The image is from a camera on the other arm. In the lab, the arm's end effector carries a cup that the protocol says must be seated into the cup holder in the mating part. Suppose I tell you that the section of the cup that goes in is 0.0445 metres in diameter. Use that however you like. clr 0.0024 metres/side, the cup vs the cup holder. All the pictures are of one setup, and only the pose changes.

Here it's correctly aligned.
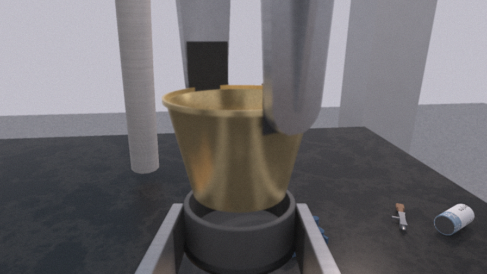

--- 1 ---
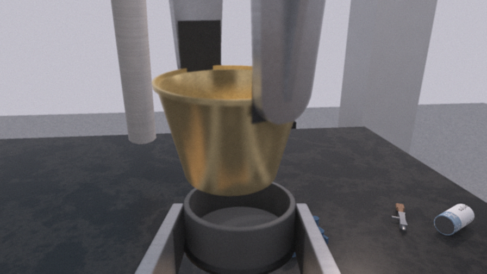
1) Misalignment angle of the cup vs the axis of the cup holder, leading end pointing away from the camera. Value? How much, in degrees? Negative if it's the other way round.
6
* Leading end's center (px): (231, 170)
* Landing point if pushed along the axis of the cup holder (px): (231, 193)
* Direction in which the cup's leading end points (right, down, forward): [-0.01, 0.92, 0.39]

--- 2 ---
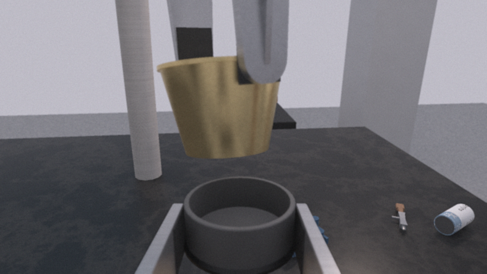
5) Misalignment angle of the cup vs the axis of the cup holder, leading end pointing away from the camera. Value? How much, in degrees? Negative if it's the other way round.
-10
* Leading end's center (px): (227, 150)
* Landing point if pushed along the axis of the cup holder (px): (228, 178)
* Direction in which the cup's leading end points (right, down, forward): [0.06, 0.99, 0.12]

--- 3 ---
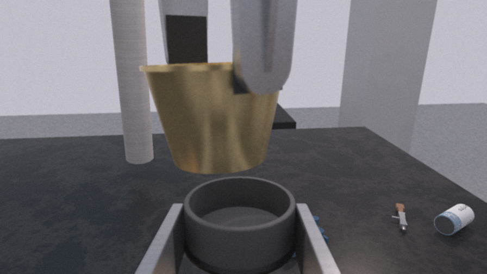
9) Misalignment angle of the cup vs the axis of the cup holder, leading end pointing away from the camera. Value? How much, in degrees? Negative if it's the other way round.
-3
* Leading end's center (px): (220, 158)
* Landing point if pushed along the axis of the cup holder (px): (220, 191)
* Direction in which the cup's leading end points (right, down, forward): [0.03, 0.97, 0.24]
